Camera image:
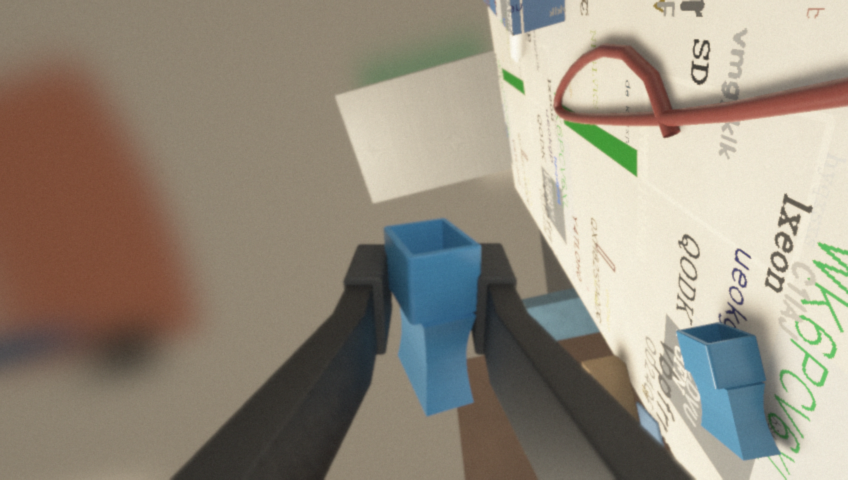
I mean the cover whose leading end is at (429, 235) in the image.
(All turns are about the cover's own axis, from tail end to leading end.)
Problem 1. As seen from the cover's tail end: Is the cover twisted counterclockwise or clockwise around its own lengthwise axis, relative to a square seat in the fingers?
Clockwise
